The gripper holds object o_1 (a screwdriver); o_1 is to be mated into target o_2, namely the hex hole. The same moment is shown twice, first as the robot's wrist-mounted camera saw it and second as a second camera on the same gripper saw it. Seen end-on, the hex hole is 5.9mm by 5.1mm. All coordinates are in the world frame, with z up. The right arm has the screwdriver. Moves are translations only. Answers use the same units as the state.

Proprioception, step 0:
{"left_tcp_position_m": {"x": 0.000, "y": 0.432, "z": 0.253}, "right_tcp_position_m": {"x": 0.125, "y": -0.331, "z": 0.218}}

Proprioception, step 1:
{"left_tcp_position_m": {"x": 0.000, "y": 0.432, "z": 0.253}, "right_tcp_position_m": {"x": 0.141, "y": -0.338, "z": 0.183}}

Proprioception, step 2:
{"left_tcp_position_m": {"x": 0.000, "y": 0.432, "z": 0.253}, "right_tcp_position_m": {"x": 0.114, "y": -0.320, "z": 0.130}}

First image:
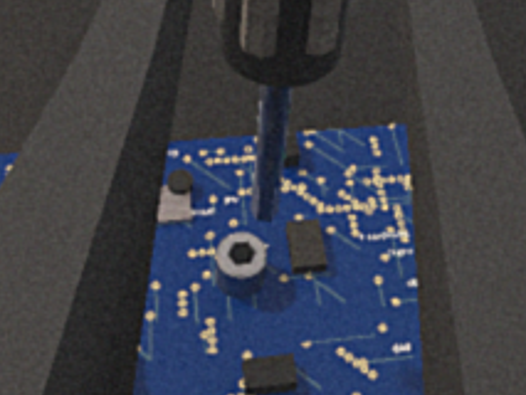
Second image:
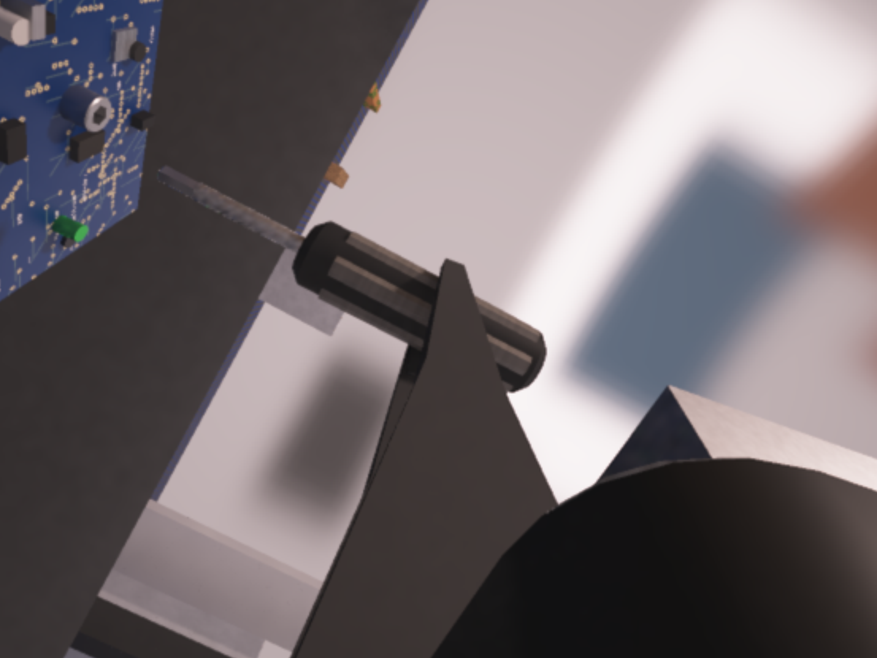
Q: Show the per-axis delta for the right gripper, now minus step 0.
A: {"x": -0.011, "y": 0.011, "z": -0.088}
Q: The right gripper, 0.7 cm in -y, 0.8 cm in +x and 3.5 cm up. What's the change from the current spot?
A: {"x": 0.008, "y": -0.007, "z": 0.035}
